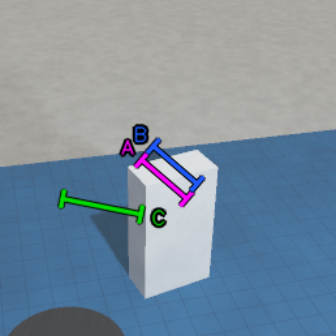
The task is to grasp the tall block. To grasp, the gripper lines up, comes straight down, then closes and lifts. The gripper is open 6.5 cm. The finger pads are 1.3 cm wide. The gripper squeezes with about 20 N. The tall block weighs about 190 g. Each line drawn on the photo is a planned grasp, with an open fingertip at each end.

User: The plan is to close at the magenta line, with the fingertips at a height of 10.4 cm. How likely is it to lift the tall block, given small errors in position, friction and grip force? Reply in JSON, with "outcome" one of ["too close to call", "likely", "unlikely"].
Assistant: {"outcome": "likely"}
